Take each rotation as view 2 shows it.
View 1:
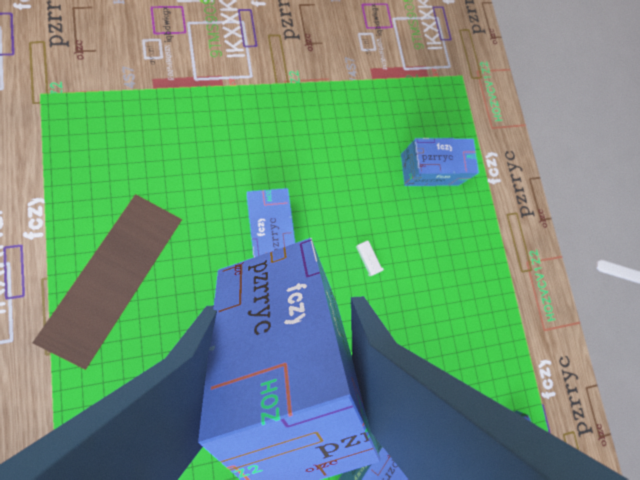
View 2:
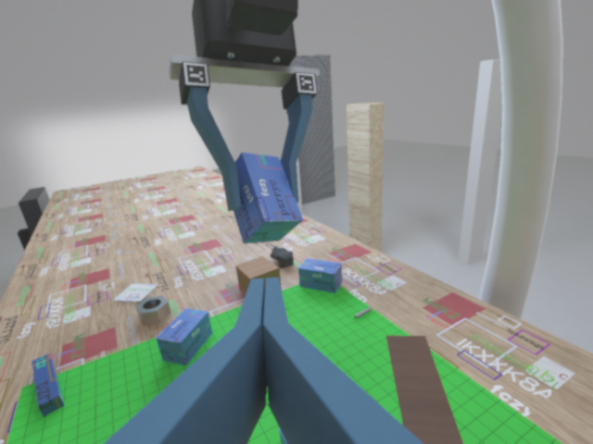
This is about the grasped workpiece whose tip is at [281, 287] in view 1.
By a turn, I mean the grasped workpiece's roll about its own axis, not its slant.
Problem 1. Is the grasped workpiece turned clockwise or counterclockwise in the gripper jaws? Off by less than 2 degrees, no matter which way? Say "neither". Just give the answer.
clockwise
